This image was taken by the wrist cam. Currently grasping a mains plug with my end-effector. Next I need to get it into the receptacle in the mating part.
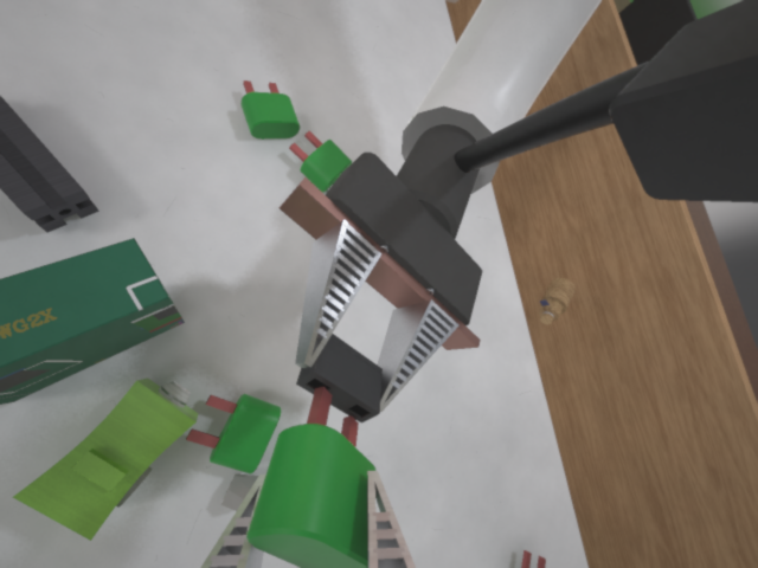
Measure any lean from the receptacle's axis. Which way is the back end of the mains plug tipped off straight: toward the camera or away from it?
The back end is tipped away from the camera.
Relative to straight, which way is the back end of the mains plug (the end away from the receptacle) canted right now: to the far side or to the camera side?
Far side
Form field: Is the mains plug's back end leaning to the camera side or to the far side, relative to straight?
The back end leans 2° to the far side.
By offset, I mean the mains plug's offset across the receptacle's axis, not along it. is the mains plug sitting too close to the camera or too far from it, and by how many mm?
too far from the camera, 3.9 mm
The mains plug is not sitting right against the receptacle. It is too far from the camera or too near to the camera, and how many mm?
Too far from the camera, by 3.9 mm.
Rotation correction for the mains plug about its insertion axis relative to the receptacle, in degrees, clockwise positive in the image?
-19
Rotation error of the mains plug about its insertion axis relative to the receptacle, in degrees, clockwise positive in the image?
+19
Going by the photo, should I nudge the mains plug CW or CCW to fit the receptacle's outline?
Nudge it 19° CCW.
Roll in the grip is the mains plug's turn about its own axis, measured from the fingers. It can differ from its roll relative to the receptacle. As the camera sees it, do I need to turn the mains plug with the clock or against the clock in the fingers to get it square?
with
